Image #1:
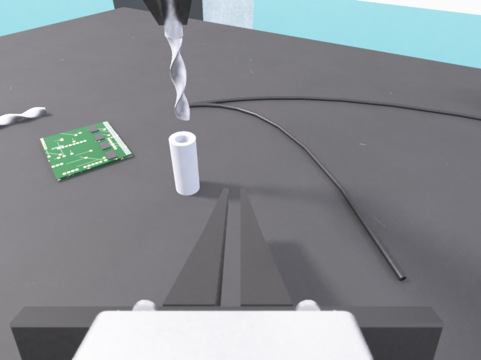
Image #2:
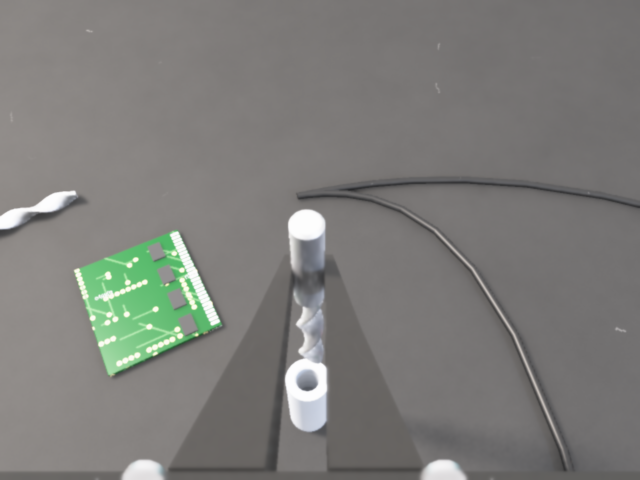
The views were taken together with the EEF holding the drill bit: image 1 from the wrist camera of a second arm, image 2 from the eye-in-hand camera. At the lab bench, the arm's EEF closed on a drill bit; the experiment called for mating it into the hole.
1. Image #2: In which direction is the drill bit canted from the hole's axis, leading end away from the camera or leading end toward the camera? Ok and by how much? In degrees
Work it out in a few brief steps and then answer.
If it were straight, the drill bit would be seen about 23° from end-on
It's seen about 23° from end-on
Its top leans 23 - 23 = 0°
Answer: 0 degrees
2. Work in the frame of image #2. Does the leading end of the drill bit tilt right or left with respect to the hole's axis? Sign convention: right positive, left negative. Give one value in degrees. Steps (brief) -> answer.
Leading end at (311, 356)
50 mm back along its center line: (308, 280)
If it were straight, that would be at (308, 280)
The difference has a component of 0.0 px right
At about 3.86 px/mm, that's 0.0 / 3.86 = 0.0 mm
Its top leans asin(0.0 / 50) = 0° that way
Answer: 0
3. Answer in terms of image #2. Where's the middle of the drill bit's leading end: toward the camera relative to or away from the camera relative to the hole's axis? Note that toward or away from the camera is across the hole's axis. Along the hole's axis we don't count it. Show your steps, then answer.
Image #2: leading end at (311, 356), hole at (307, 379)
Image #1: leading end at (183, 118), hole at (182, 138)
Let g be the gap along the axis, d the offset away from image #2's camera, and s the offset to the right in image #2
s ≈ 1.5 mm
In image #2 it looks 7.4 mm out along the axis: 0.35 g + 0.94 d - 0.01 s = 7.4
In image #1 it looks 10.9 mm out along the axis: 0.85 g + 0.53 d - 0.01 s = 10.9
Solving: g = 10.3 mm, d = 4.0 mm
Answer: away
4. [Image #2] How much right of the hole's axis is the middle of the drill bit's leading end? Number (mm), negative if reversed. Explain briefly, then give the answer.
Leading end at (311, 356), hole at (307, 379)
Gap along the axis ≈ 10.4 mm
Pushed straight in, it lands at (311, 368)
Its miss has a component of 4.5 px right
Scale that way ≈ 2.9 px/mm
Offset = 4.5 / 2.9 = 1.6 mm
Answer: 1.6
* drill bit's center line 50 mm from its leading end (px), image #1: (172, 17)
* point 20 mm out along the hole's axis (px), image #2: (306, 356)
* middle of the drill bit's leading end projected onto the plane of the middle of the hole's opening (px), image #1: (184, 134)
